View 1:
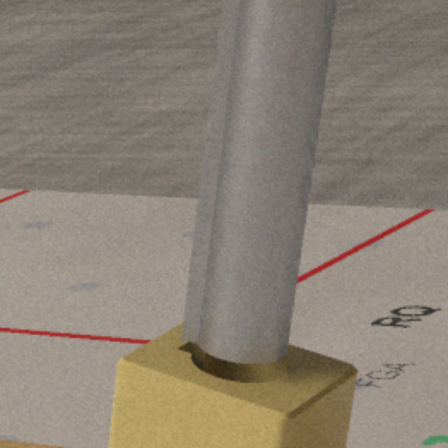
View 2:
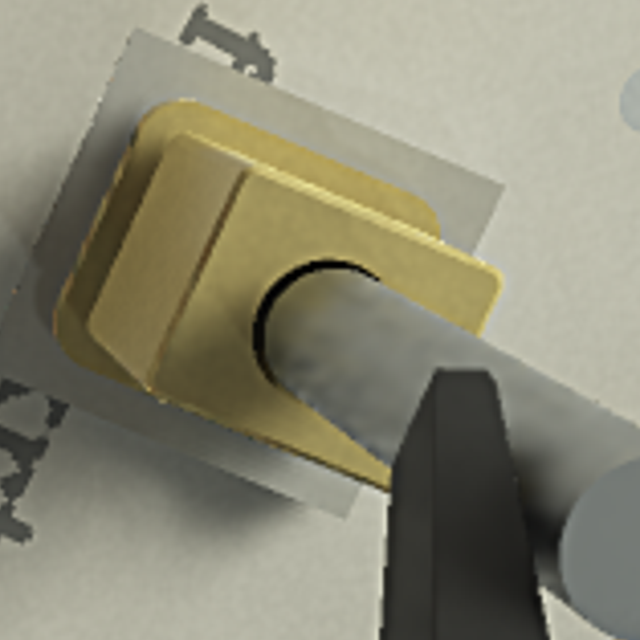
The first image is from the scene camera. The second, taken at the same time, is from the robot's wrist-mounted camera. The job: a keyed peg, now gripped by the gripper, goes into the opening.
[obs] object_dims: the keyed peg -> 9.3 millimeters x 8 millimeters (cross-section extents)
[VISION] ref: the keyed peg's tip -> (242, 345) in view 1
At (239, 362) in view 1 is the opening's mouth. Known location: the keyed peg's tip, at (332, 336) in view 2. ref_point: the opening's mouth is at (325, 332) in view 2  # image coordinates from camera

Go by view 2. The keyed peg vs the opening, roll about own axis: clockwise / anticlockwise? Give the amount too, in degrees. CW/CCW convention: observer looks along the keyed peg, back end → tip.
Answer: anticlockwise, 22°
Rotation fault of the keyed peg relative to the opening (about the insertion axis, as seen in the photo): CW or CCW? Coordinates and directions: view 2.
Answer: CCW
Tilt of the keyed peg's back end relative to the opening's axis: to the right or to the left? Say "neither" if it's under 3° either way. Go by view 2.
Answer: neither
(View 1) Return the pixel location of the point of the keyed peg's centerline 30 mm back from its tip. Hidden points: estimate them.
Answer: (286, 11)
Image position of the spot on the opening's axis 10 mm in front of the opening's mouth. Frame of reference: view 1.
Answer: (254, 256)
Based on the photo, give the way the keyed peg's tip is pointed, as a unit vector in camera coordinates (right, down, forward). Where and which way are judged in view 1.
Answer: [-0.13, 0.90, 0.42]
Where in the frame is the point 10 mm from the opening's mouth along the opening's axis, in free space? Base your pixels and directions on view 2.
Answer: (368, 360)
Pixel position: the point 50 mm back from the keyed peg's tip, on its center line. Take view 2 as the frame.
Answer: (608, 518)
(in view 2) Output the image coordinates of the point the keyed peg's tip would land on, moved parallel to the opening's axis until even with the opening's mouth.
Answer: (326, 332)
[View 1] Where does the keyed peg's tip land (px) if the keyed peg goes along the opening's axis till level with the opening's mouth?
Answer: (239, 362)
